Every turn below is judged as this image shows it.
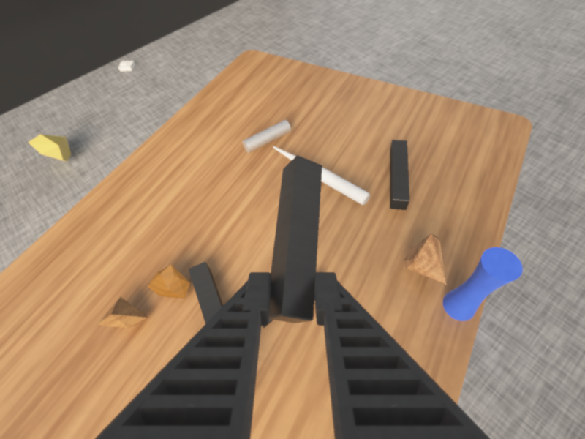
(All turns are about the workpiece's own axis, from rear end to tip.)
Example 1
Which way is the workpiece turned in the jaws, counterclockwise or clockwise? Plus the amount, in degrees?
clockwise, 29°
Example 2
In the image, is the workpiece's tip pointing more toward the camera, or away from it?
away
